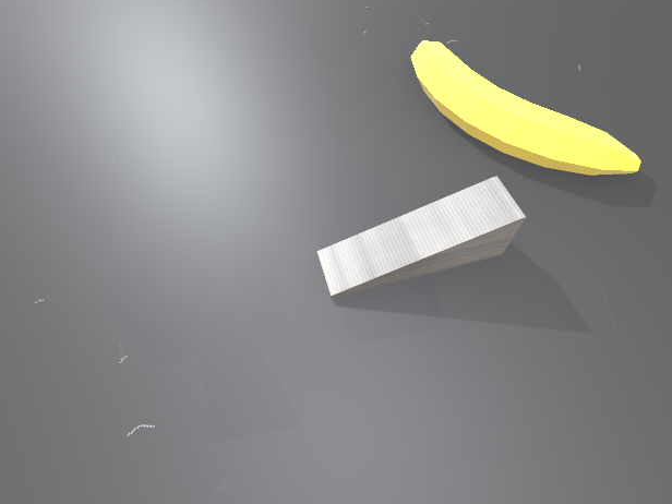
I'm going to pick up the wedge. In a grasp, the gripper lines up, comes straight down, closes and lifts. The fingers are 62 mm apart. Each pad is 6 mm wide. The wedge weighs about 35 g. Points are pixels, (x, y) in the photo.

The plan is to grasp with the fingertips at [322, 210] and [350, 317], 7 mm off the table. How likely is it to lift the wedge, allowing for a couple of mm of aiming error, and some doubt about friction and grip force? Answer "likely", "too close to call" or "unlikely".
too close to call
